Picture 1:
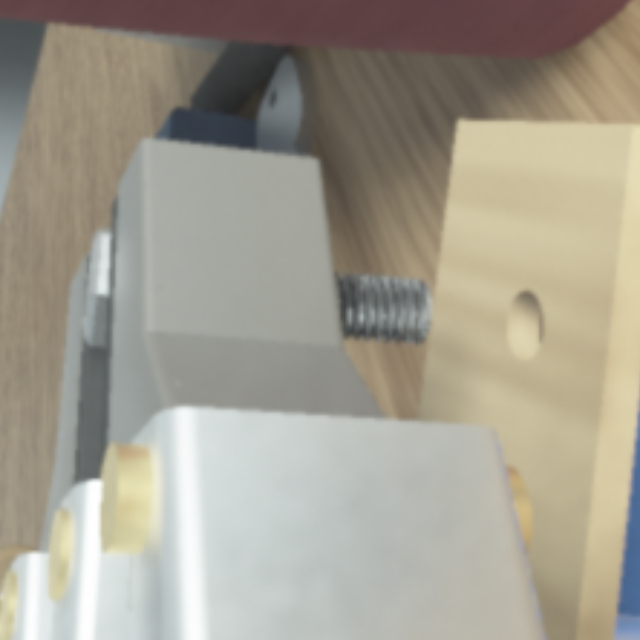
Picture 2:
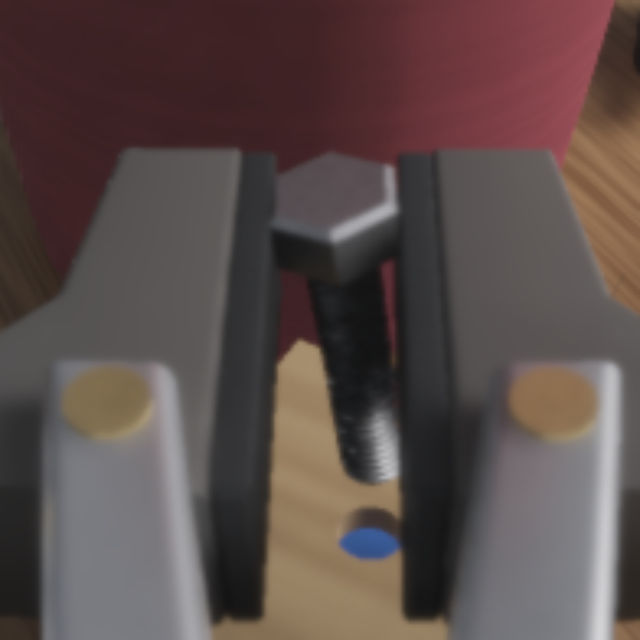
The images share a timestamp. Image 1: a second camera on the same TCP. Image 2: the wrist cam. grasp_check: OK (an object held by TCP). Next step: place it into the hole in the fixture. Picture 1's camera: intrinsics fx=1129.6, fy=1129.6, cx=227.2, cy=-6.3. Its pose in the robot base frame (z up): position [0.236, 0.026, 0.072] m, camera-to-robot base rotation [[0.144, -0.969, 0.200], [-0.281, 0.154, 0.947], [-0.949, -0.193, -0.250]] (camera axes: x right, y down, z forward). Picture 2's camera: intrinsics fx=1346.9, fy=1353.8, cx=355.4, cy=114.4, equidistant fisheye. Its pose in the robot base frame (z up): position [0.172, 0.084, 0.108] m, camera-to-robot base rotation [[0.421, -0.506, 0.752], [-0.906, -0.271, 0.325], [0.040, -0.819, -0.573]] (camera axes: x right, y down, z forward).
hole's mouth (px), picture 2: (370, 533)
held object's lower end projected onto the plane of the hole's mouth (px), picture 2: (368, 533)
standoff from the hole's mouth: 8.7 mm
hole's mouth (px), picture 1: (524, 325)
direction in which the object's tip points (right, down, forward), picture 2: [0.11, 0.82, 0.56]
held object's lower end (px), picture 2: (374, 461)

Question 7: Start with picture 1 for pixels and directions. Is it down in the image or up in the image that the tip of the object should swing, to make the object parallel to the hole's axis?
down
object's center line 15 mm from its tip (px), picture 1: (227, 296)
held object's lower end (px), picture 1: (422, 311)
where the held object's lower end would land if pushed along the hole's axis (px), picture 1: (524, 325)
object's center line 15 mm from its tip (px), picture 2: (350, 312)
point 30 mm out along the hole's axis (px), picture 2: (392, 240)

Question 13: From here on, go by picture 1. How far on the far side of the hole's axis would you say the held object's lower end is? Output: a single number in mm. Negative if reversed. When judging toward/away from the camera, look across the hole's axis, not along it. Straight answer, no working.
0.1

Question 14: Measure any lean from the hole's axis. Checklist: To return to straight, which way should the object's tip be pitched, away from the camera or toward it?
The tip should be pitched 8° away from the camera.

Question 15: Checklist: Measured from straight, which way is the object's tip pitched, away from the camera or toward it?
The tip is pitched 8° toward the camera.
